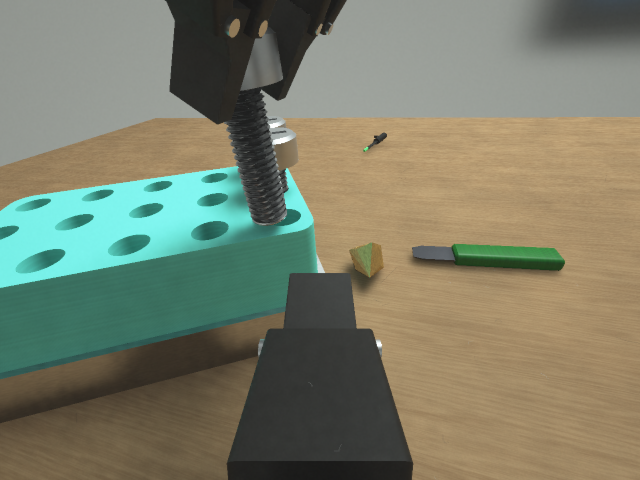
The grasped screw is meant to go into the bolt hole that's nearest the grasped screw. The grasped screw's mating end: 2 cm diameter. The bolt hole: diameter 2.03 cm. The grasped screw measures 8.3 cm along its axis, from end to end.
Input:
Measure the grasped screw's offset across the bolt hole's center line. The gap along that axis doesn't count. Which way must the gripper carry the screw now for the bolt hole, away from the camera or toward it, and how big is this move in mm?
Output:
Away from the camera, 7.5 mm.

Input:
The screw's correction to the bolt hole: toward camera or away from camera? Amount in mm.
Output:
Away from camera, 7.5 mm.

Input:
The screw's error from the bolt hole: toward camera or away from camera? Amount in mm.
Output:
Toward camera, 7.5 mm.

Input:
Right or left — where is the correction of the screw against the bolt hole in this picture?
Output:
Right

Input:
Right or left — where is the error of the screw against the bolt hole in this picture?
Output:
Left

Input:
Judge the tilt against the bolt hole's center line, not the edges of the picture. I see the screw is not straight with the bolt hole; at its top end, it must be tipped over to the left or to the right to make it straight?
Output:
It must be tipped to the right.
